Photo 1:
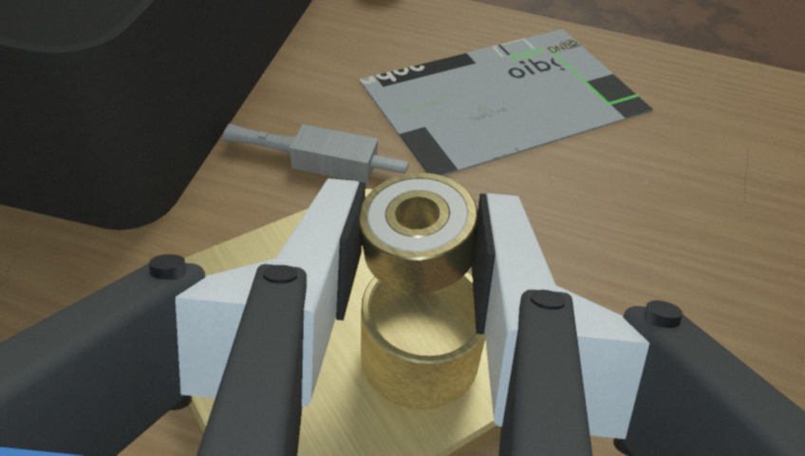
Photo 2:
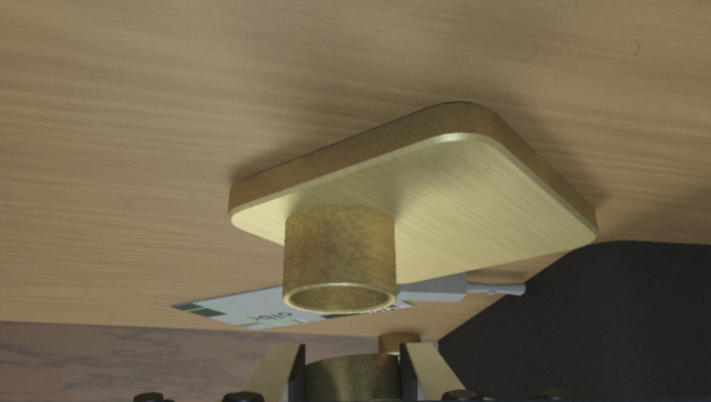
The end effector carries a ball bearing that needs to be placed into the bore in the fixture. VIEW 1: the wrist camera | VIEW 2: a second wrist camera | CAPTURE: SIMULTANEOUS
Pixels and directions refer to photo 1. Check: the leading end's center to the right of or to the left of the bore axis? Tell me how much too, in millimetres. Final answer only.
Left, 2.5 mm

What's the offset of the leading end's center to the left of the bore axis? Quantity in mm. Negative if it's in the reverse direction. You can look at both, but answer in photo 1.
2.5

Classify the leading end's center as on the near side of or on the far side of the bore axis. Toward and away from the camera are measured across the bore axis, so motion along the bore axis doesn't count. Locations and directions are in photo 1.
Far side

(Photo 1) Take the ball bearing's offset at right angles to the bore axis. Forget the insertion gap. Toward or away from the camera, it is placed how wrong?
Too far away from the camera

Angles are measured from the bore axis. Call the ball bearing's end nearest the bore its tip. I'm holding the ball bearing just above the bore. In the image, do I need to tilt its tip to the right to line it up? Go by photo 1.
No

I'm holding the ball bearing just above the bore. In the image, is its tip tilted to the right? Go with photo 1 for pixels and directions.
Yes
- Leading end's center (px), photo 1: (419, 247)
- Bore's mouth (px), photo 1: (425, 306)
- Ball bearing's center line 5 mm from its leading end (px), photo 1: (418, 230)
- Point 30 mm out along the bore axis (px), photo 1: (437, 205)
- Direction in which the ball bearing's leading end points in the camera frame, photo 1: [0.06, 0.67, 0.74]
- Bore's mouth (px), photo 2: (339, 300)
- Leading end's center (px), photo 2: (350, 363)
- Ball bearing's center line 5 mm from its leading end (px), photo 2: (353, 385)
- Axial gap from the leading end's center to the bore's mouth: 13.9 mm
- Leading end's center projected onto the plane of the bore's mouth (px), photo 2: (350, 304)
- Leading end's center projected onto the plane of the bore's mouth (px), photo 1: (415, 290)

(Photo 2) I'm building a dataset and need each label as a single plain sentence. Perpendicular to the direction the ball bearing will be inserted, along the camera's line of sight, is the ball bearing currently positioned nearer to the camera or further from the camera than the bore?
It is positioned further from the camera.

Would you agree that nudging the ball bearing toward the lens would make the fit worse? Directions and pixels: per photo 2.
No
